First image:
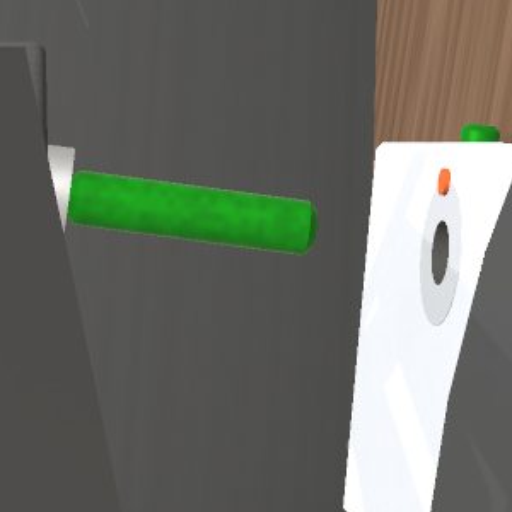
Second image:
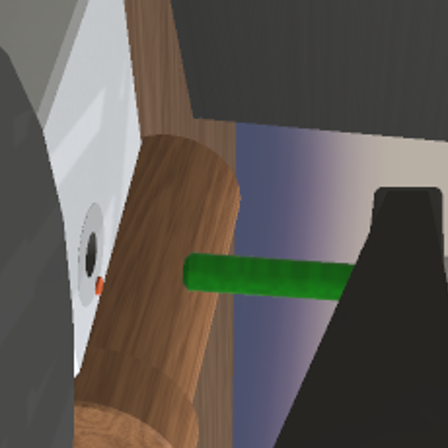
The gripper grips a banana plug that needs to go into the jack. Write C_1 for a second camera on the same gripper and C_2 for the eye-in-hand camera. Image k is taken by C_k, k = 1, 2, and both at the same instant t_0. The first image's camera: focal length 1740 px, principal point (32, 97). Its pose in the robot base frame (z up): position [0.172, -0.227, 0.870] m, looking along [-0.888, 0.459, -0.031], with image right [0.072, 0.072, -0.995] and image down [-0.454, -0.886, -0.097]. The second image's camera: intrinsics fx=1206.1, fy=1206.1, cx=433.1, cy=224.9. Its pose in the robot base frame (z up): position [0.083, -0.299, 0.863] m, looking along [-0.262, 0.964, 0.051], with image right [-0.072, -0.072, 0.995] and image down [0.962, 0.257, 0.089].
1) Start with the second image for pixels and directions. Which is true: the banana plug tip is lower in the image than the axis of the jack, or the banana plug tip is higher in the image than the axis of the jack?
Lower
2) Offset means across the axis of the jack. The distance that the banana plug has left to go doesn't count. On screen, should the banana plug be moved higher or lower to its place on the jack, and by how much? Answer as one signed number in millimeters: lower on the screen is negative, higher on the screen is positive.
+1 mm
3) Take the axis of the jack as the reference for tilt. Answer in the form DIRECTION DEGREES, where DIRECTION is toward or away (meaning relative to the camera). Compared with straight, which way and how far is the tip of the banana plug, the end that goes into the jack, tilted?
toward 3
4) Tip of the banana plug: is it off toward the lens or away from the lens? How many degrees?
Toward the lens, 3°
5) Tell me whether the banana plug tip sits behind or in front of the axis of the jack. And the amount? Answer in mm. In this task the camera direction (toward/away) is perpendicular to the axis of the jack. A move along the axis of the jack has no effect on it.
0 mm
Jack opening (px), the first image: (440, 252)
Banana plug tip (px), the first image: (313, 229)
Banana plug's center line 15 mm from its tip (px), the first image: (109, 201)
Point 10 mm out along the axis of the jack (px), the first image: (305, 239)
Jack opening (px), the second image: (91, 254)
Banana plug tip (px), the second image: (184, 271)
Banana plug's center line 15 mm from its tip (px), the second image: (329, 281)
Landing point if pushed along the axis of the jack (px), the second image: (91, 263)
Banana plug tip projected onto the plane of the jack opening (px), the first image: (443, 241)
